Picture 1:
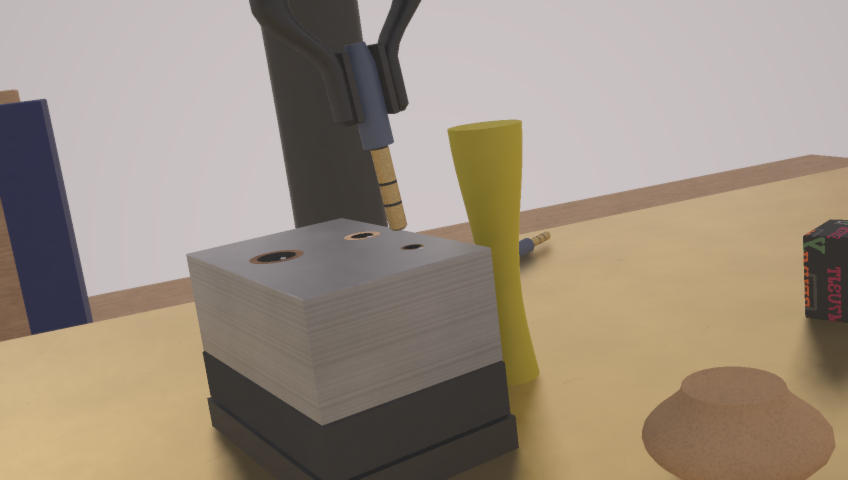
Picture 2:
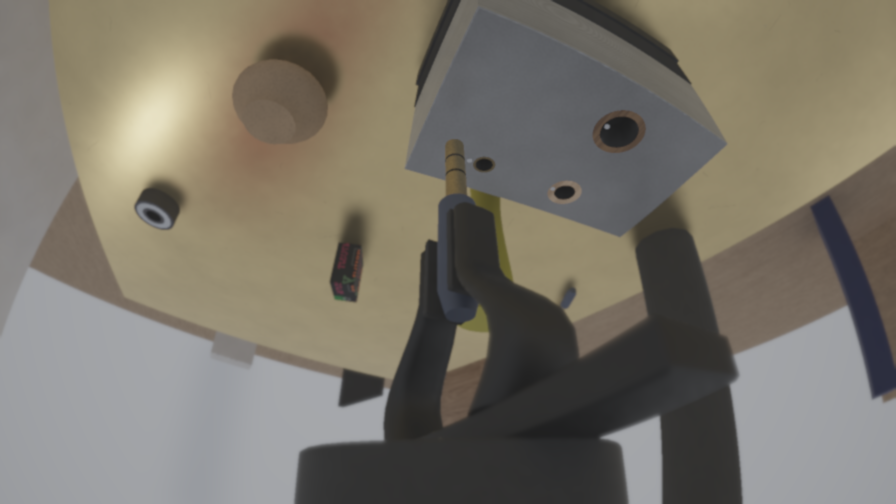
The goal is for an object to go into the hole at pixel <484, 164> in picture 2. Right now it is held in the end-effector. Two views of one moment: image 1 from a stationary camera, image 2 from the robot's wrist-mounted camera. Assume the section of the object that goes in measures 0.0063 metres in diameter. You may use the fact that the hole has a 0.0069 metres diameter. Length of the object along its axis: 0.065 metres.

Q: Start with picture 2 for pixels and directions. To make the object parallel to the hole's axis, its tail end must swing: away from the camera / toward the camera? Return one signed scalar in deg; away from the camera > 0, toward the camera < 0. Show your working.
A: If it were straight, the object would be seen about 41° from end-on
It's seen about 36° from end-on
Its tail end leans 41 - 36 = 5° toward the camera, so its tip points away from the camera
=> +5
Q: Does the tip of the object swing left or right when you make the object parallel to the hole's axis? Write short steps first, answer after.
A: Tip at (454, 144)
50 mm back along its center line: (459, 264)
If it were straight, that would be at (447, 274)
The difference has a component of 12.0 px right
At about 3.92 px/mm, that's 12.0 / 3.92 = 3.1 mm
Its tail end leans asin(3.1 / 50) = 4° that way, so its tip points left
=> Right
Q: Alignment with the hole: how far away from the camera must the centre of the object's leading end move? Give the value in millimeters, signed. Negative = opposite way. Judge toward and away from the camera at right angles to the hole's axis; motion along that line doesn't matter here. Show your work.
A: Picture 2: tip at (454, 144), hole at (484, 164)
Picture 1: tip at (399, 229), hole at (412, 247)
Let g be the gap along the axis, d the offset away from picture 2's camera, and s the offset to the right in picture 2
s ≈ -10.9 mm
In picture 2 it looks -7.0 mm out along the axis: 0.7 g + 0.71 d + 0.04 s = -7.0
In picture 1 it looks 6.8 mm out along the axis: 0.98 g + 0.18 d + 0.13 s = 6.8
Solving: g = 12.3 mm, d = -21.4 mm
=> +21.4
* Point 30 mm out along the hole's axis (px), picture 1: (402, 168)
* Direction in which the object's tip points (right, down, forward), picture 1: [0.22, 0.94, 0.25]
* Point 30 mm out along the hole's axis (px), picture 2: (485, 225)
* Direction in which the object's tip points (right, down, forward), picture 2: [0.00, -0.79, 0.61]
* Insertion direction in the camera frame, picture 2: [0.06, -0.85, 0.53]
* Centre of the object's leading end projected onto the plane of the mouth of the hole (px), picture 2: (455, 122)
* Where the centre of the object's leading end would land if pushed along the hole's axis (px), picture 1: (403, 262)
